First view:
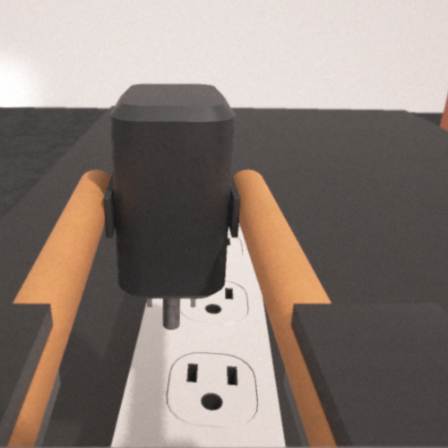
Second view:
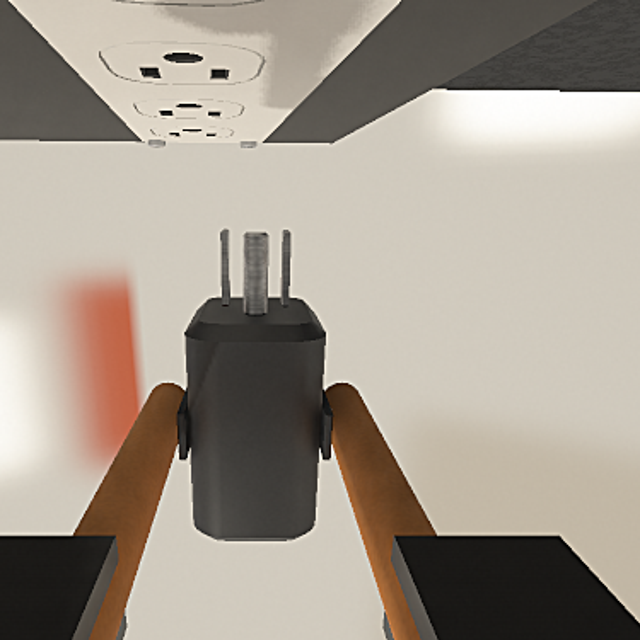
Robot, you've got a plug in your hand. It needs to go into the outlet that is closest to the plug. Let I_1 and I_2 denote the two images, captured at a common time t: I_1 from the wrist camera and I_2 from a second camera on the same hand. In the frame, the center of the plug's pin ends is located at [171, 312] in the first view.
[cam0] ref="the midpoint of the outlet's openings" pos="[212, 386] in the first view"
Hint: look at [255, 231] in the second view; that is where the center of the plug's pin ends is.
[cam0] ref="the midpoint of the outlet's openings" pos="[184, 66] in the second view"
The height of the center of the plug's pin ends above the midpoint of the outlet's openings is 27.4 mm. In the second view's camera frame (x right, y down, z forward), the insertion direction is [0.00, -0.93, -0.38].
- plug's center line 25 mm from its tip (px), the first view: [171, 235]
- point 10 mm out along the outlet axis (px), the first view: [213, 360]
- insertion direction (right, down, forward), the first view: [0.00, 0.93, 0.38]
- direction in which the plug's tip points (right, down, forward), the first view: [-0.01, 0.92, 0.38]
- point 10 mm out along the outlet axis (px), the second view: [187, 131]
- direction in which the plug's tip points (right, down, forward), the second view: [0.01, -0.93, -0.37]
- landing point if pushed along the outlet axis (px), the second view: [256, 67]
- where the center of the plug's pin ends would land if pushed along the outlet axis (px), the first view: [171, 385]
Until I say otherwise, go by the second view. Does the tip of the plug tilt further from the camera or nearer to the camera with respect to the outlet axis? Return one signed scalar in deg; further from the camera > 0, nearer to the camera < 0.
+0.2
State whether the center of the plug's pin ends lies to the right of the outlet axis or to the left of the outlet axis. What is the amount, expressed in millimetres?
12.6 mm right
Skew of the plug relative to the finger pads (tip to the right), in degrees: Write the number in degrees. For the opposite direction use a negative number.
+0.3
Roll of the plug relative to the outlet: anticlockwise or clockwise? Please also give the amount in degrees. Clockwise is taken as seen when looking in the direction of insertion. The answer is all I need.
5.5 deg anticlockwise
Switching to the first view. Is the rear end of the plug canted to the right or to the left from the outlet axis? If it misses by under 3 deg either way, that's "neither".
neither
